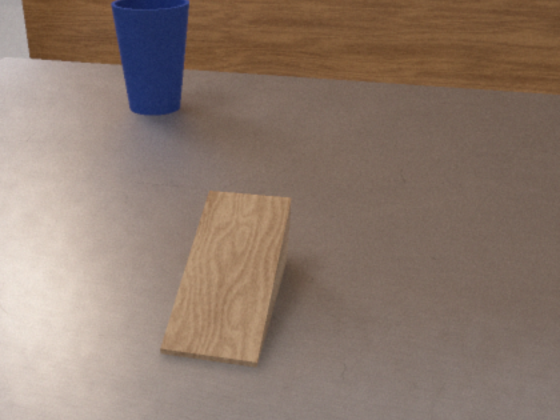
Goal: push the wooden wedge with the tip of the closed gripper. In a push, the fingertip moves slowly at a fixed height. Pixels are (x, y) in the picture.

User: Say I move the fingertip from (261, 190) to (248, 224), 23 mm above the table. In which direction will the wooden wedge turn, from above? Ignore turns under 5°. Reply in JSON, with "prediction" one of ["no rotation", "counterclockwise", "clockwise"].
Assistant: {"prediction": "no rotation"}
